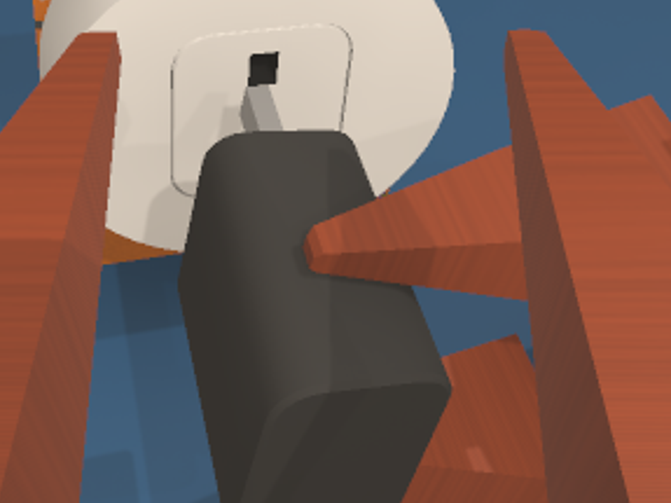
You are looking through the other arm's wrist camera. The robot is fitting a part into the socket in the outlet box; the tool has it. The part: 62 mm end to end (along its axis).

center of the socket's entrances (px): (260, 115)
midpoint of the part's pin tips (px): (242, 145)
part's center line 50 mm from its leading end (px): (314, 393)
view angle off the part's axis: 46 degrees
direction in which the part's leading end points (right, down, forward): [-0.27, -0.60, 0.75]
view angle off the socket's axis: 45 degrees
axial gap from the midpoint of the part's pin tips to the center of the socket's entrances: 8.8 mm
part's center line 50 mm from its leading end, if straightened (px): (314, 393)
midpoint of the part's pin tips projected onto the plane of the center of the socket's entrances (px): (232, 111)
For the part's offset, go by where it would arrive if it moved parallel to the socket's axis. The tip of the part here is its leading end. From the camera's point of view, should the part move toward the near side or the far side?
Toward the far side.
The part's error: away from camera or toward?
Toward the camera.
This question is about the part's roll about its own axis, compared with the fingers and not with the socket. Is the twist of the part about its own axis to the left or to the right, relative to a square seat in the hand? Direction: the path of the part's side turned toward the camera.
left
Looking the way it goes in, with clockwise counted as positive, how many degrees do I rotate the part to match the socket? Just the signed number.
-7
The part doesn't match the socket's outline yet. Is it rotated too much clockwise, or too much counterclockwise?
It's rotated too much clockwise.
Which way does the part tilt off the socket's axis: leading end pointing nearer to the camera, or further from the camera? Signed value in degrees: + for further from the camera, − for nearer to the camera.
0
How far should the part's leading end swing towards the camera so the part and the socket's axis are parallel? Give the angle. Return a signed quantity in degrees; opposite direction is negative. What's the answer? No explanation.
0
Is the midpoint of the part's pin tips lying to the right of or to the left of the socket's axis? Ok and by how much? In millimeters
left, 4.6 mm
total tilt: 0 degrees
